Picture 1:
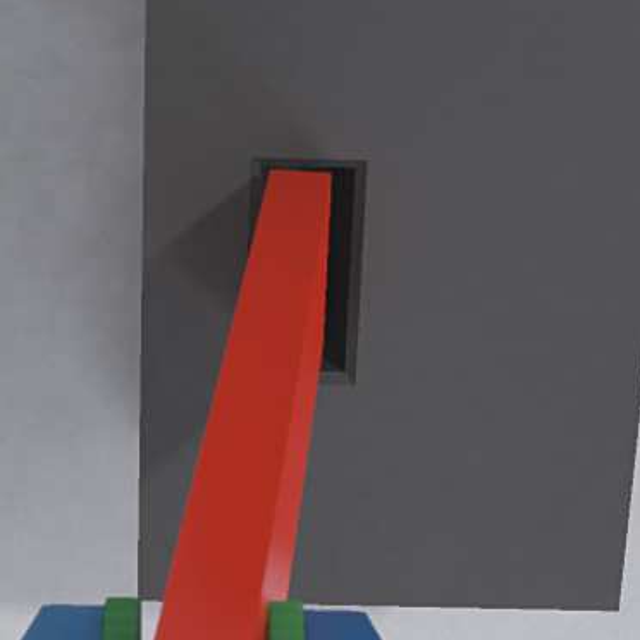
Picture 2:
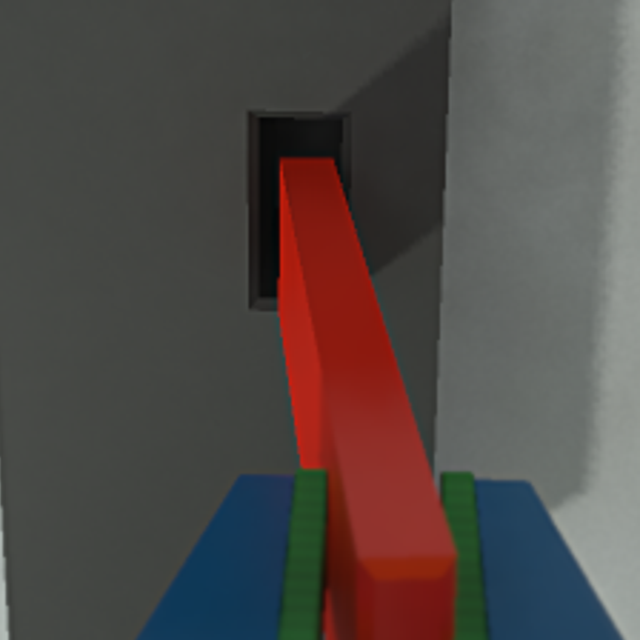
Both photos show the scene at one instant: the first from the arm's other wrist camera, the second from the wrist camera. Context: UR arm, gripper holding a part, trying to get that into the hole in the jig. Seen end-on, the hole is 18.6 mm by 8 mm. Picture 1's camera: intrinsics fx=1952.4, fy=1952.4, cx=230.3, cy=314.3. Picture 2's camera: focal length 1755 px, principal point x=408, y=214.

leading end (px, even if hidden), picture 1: x=298, y=255
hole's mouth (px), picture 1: x=304, y=274
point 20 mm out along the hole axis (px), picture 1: x=315, y=359
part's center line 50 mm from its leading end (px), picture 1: x=240, y=557
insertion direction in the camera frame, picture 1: [-0.01, -0.34, 0.94]
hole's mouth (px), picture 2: x=299, y=213
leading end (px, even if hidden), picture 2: x=305, y=235
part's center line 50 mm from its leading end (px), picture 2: x=350, y=447
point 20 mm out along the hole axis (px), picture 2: x=287, y=294
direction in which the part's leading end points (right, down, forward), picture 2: [-0.12, -0.28, 0.95]
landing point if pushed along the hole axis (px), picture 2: x=305, y=232
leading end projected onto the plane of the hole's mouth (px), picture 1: x=297, y=252
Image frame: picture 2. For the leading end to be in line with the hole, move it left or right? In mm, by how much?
left, 1 mm
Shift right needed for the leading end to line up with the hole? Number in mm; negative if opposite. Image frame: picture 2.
-1
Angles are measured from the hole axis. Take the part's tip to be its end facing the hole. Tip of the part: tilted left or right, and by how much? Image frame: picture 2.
Left by 6°
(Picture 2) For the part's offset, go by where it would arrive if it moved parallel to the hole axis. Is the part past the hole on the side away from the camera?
Yes
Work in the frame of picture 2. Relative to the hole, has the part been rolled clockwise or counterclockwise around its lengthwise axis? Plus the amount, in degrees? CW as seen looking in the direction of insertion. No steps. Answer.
0 degrees
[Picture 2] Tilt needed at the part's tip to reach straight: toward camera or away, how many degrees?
Toward, 5°
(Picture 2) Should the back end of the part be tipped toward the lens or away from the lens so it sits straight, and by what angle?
Away from the lens, 5°
